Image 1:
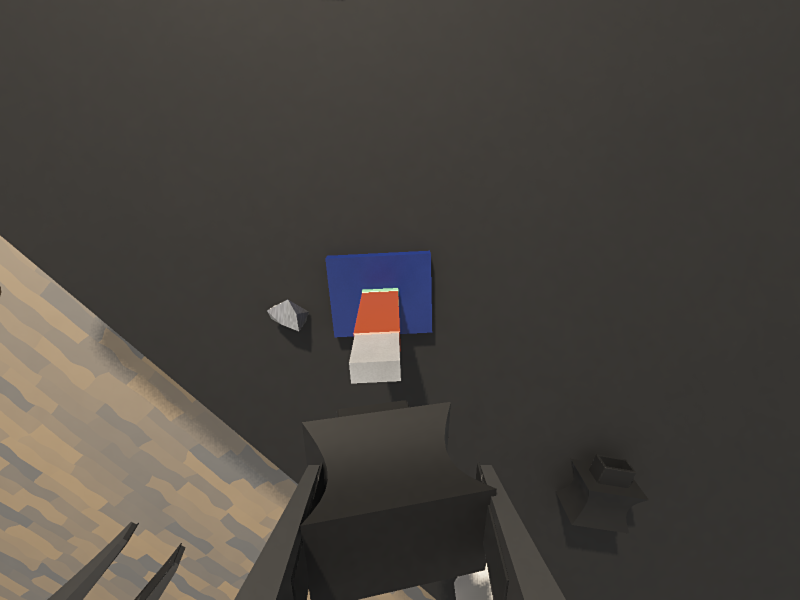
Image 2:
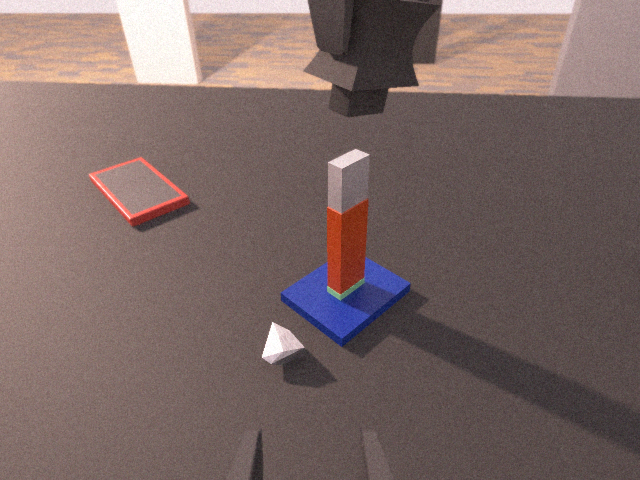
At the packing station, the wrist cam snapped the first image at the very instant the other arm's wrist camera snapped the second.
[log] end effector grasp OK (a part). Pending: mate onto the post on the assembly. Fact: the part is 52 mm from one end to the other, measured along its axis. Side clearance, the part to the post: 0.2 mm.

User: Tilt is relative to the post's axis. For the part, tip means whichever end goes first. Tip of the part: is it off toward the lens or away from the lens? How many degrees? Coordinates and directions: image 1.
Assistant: Toward the lens, 2°
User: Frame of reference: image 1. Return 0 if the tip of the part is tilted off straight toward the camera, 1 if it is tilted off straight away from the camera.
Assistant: 0
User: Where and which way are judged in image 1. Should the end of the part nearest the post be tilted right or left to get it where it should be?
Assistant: right
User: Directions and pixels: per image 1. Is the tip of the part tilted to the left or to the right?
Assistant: The tip is tilted to the left.
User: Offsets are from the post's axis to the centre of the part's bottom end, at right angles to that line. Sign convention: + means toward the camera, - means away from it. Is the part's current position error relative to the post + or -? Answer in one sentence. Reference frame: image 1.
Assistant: The error is -.
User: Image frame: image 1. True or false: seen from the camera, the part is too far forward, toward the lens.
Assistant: False
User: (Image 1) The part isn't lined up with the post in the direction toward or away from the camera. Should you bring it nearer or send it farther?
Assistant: Nearer
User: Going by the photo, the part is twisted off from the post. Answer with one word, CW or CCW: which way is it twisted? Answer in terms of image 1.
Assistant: CW
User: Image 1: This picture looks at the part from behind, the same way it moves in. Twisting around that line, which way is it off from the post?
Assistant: Clockwise.
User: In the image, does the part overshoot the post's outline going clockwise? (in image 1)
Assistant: Yes.
